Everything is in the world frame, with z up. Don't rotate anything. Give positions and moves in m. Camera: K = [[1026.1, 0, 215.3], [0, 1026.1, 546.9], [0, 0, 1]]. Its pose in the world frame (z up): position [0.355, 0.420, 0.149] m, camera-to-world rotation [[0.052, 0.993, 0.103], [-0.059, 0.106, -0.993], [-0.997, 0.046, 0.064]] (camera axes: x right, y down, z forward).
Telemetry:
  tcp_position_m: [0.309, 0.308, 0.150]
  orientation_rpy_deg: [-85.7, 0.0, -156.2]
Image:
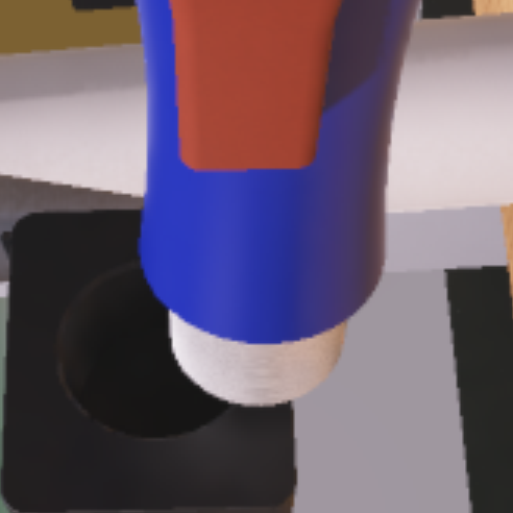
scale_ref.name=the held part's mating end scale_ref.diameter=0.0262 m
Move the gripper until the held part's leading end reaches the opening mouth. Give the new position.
[0.310, 0.307, 0.165]

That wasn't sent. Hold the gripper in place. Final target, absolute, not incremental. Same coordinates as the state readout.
[0.309, 0.308, 0.150]
